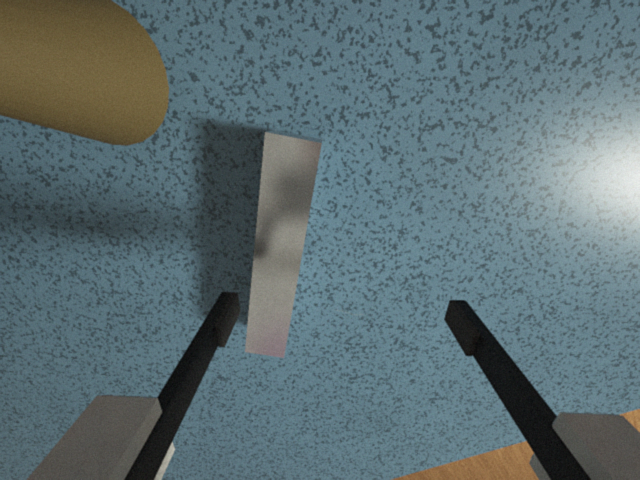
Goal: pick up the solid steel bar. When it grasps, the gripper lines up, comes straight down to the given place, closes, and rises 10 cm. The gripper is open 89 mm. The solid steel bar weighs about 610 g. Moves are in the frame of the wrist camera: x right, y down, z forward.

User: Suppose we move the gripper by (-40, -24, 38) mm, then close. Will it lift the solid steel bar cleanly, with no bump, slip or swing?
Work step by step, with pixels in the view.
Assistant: Open fingertips: (190, 245) and (344, 250)
Their height above the table: 7 mm
Way in: clear.
The fingers overlap it by 19 mm from their tips.
Width at the pads: 24 mm
Once gripped, the pads press on it about 5° from head-on.
Weight: about 610 g
Center of mass: (280, 255), 1 mm horizontally from the middle of where it's gripped
The pads can hold that.
Answer: Yes

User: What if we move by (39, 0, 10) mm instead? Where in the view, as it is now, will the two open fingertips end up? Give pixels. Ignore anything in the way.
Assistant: (329, 297) and (520, 303)

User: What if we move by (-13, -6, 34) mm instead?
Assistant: (235, 277) and (393, 282)

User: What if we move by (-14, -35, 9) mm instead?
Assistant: (214, 221) and (406, 228)

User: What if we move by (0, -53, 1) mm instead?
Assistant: (240, 179) and (445, 186)

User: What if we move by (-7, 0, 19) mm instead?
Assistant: (238, 293) and (415, 299)

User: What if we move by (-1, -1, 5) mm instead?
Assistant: (241, 297) and (439, 304)

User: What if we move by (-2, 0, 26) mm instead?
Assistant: (250, 290) and (418, 296)
